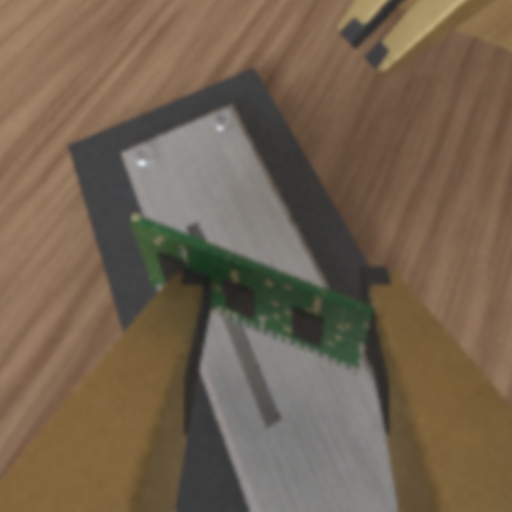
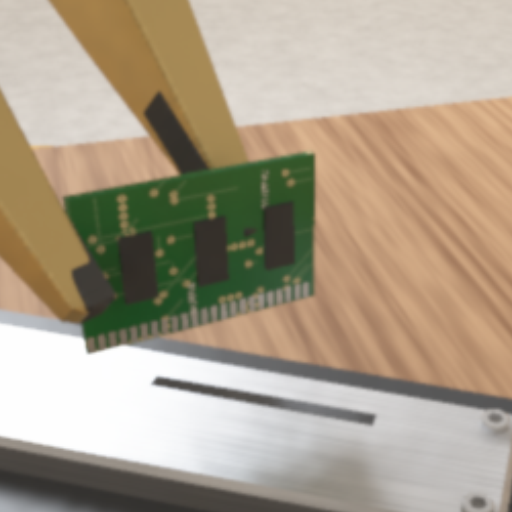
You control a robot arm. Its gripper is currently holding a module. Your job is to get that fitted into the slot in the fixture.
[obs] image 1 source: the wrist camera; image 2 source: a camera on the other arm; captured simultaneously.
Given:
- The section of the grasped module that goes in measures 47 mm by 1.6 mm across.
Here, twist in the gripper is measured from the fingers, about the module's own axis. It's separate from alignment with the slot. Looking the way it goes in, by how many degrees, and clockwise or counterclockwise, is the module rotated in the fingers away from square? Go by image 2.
It's rotated 21° clockwise away from square.

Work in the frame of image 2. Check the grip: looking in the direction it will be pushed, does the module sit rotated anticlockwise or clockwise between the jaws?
It sits rotated clockwise between the jaws.

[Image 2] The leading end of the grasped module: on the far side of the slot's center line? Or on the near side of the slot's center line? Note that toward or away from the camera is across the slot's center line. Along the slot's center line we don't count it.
far side

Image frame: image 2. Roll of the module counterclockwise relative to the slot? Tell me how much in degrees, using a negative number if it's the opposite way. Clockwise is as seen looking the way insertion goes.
42

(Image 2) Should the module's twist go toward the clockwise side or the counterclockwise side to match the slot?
clockwise

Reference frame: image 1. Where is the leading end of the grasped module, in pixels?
(252, 325)

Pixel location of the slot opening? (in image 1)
(229, 313)

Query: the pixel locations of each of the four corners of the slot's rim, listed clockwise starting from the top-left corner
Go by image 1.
(185, 227), (198, 220), (281, 419), (266, 428)

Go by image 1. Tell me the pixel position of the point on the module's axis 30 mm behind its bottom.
(246, 269)

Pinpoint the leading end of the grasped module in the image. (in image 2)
(206, 322)

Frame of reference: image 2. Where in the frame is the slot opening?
(261, 399)

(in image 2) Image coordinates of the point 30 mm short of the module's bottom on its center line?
(197, 190)

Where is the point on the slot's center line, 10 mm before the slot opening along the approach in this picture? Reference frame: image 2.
(260, 361)

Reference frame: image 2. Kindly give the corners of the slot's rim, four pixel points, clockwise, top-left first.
(156, 374), (376, 414), (372, 425), (148, 385)

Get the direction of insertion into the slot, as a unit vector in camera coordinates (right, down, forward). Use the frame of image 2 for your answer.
[-0.06, 0.87, 0.49]

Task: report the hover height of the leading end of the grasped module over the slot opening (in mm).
19.1 mm

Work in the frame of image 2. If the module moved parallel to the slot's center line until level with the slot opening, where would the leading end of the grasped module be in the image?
(211, 397)

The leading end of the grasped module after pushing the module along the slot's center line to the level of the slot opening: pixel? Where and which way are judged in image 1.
(255, 353)

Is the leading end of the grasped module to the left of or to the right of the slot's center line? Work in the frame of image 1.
right
